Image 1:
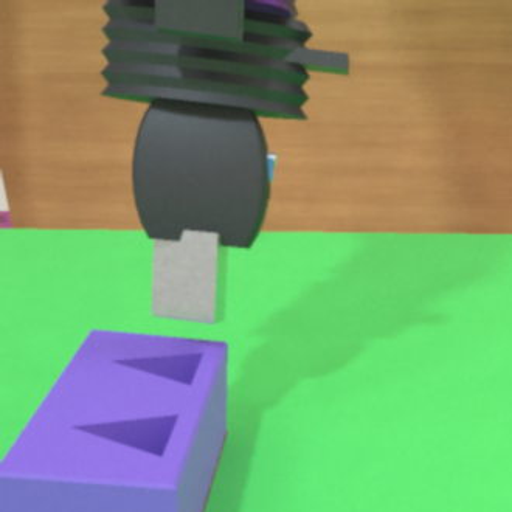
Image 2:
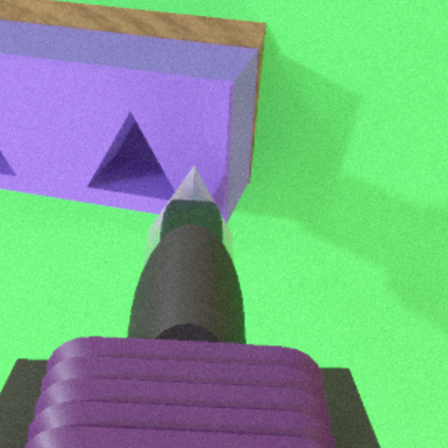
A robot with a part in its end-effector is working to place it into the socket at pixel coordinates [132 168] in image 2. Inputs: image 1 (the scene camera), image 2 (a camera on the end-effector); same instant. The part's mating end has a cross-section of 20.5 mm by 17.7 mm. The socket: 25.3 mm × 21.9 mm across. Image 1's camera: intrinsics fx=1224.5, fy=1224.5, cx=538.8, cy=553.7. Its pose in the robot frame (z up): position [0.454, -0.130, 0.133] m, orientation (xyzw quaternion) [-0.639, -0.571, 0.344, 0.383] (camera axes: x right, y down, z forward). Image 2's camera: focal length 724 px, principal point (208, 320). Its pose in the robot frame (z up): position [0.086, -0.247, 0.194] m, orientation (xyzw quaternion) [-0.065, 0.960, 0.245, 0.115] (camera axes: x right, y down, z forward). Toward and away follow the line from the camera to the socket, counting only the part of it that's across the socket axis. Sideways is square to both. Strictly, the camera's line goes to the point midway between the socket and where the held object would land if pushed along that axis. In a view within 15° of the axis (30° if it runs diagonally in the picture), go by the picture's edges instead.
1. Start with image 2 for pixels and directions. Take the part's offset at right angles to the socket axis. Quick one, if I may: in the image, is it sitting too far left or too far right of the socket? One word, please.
right
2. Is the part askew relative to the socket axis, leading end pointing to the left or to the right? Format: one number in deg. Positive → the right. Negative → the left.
-13
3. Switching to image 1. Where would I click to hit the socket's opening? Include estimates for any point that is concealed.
(168, 366)
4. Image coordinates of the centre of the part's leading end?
(196, 320)
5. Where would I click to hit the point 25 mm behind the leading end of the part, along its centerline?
(200, 224)
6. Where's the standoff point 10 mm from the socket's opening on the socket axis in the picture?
(168, 328)
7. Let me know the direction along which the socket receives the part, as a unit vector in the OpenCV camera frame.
[-0.13, 0.88, 0.45]
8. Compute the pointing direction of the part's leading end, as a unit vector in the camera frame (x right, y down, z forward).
[-0.10, 0.97, 0.21]
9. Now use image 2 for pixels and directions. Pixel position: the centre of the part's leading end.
(191, 208)
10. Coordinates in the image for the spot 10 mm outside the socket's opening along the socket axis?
(117, 185)
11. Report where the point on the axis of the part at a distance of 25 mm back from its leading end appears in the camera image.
(189, 264)
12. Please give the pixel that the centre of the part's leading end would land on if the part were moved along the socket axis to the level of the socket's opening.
(199, 195)
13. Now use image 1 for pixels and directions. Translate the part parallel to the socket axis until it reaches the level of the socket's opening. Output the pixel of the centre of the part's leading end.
(196, 346)
